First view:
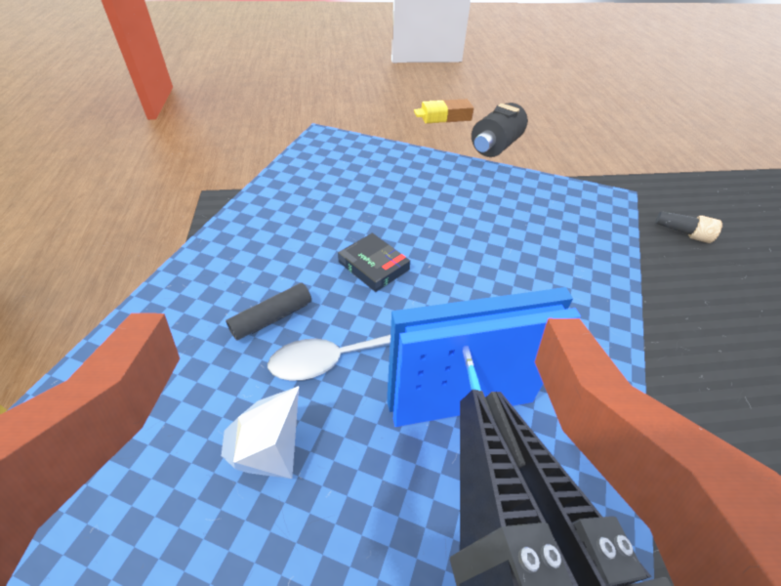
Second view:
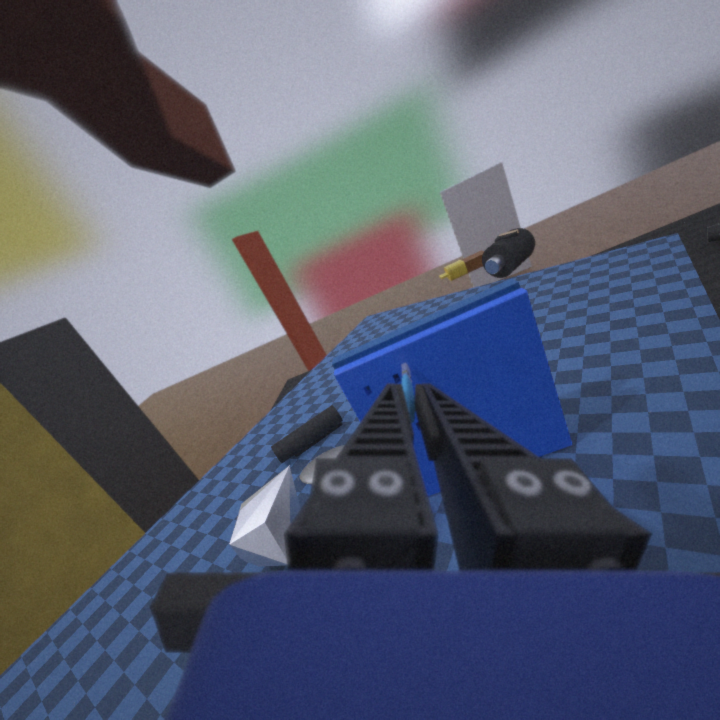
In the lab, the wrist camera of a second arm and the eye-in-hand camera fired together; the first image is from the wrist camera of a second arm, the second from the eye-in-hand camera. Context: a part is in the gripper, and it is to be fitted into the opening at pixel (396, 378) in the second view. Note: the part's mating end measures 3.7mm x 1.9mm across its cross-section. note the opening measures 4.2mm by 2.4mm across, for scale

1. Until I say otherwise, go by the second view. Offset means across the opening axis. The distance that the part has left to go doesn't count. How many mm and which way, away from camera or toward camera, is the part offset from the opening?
4.5 mm toward the camera.
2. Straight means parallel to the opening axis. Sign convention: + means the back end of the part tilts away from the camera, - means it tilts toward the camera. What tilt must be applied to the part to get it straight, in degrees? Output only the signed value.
-2
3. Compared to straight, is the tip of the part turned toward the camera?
Yes
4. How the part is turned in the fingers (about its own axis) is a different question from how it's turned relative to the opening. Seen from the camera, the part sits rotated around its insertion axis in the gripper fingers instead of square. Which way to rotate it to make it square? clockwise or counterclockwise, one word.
clockwise
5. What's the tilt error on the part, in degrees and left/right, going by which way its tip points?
5° right
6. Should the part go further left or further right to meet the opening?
left
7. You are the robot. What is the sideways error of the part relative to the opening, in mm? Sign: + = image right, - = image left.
+4.5 mm
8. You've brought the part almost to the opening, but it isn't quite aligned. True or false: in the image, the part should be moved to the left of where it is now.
True
